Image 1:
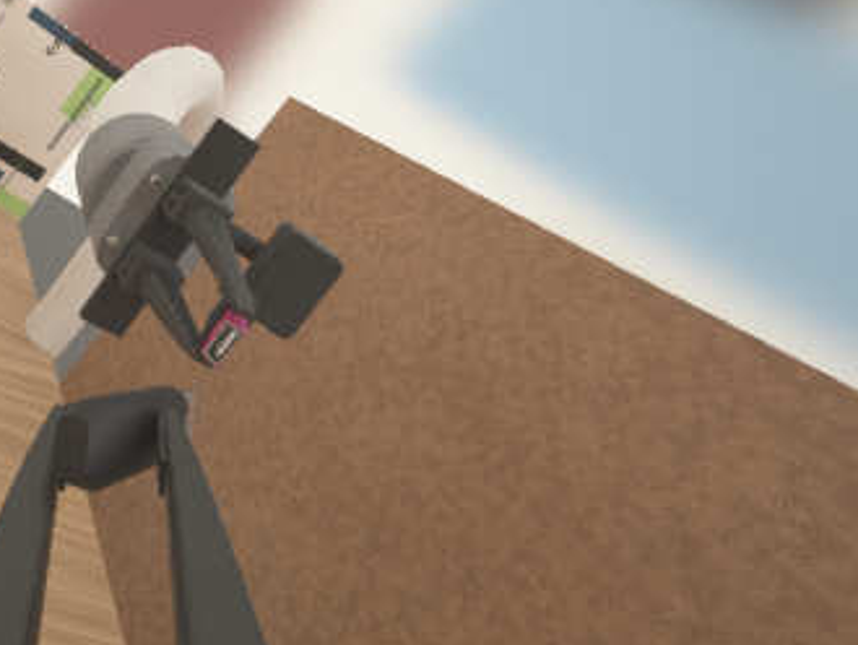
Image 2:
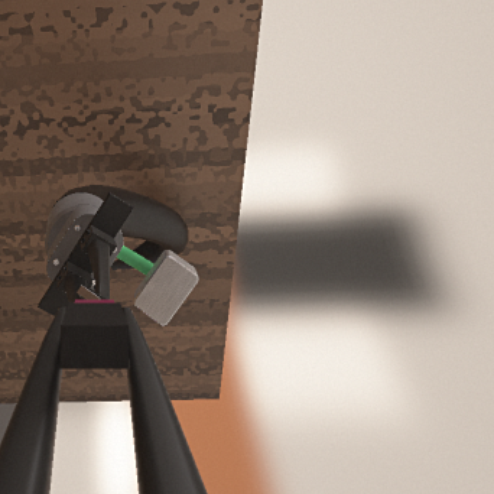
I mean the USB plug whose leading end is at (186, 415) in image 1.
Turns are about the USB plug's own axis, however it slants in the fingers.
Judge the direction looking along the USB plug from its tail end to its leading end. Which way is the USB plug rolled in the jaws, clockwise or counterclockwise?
clockwise

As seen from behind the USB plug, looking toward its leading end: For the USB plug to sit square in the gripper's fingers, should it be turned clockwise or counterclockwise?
counterclockwise

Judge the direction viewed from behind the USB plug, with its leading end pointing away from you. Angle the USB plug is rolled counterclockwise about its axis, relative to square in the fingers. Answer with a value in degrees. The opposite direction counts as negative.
-7
